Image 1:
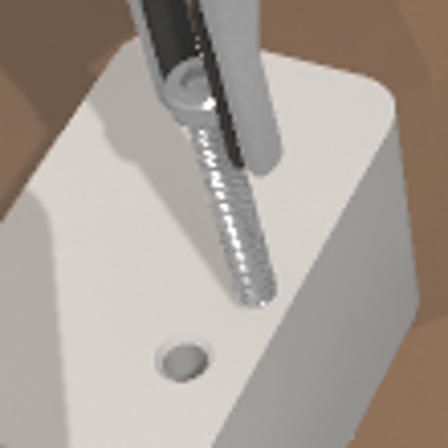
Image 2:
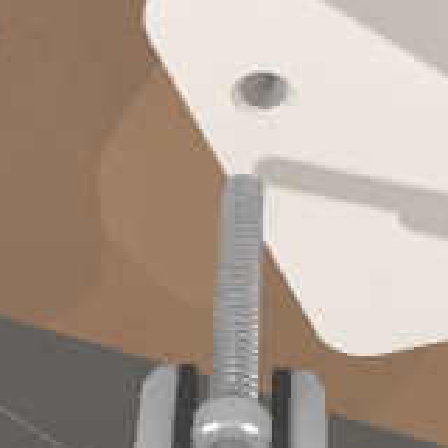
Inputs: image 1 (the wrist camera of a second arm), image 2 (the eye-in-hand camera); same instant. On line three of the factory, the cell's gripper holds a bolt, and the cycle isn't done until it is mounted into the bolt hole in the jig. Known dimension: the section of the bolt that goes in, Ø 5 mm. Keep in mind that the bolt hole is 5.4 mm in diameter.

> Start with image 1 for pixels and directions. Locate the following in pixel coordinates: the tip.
[257, 292]
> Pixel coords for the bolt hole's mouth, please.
[184, 357]
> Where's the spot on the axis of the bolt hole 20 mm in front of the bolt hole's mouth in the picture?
[155, 250]
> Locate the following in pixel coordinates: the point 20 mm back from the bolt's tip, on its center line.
[227, 184]
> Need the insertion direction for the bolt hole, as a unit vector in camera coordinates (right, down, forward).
[0.02, 0.61, 0.79]
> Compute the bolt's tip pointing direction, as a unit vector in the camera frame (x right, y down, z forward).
[0.05, 0.59, 0.80]
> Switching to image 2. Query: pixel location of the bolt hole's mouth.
[263, 96]
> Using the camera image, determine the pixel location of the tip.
[243, 187]
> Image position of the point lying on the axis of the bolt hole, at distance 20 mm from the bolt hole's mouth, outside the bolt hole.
[257, 224]
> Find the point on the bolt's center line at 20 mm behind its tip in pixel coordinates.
[237, 316]
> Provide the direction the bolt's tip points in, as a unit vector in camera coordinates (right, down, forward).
[0.04, -0.68, 0.73]
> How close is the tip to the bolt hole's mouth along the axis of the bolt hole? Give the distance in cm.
0.39 cm
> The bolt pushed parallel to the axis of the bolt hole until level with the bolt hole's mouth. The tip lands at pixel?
[245, 164]
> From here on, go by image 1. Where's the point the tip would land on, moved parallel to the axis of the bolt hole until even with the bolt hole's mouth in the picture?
[261, 312]
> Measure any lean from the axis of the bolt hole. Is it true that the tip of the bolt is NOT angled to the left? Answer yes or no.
yes
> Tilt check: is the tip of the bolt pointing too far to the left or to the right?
right
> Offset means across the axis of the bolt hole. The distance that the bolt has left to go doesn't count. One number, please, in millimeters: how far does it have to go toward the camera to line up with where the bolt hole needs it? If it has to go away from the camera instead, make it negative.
+3.8 mm
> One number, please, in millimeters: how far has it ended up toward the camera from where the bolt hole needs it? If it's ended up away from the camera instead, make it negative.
-3.8 mm
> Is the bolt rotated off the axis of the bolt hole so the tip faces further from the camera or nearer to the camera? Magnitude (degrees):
further, 1°
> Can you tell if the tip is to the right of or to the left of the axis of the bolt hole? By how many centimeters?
right, 1.03 cm
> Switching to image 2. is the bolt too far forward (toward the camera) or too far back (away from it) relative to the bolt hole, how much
too far back, 10.8 mm
